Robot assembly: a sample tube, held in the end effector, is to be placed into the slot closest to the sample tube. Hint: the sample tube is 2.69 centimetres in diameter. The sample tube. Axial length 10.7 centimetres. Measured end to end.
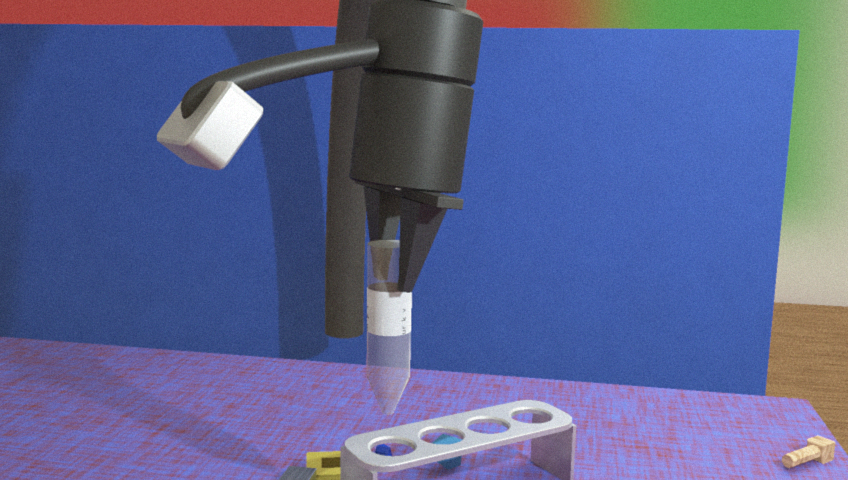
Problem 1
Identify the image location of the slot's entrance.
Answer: [392, 445]

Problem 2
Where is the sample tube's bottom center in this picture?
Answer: [387, 412]

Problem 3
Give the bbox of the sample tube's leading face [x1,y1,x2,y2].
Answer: [382, 410, 393, 414]

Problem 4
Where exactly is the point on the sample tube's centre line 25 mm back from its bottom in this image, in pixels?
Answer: [388, 374]

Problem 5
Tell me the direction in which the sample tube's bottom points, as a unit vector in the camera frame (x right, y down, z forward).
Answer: [-0.02, 0.98, 0.18]

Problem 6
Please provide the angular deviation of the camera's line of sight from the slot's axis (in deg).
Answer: 66

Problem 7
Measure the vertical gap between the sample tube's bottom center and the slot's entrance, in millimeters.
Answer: 27

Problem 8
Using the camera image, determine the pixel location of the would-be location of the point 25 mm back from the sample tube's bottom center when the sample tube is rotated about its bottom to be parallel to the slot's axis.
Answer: [388, 374]

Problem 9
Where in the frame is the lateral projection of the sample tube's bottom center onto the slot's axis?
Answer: [392, 405]

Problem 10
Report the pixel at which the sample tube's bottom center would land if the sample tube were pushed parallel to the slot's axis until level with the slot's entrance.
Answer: [387, 453]

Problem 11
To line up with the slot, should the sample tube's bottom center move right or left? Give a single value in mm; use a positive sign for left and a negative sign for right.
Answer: -3

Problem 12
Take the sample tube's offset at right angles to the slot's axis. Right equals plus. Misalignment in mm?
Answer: -3 mm

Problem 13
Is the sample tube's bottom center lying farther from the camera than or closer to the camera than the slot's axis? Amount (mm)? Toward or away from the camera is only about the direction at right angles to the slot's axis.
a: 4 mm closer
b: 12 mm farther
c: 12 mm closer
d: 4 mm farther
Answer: c

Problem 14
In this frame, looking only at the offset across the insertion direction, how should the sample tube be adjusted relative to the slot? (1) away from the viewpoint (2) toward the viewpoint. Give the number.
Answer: 1

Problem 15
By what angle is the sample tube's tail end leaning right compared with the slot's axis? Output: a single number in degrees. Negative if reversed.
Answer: 0

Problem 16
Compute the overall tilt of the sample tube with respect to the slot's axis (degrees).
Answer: 0
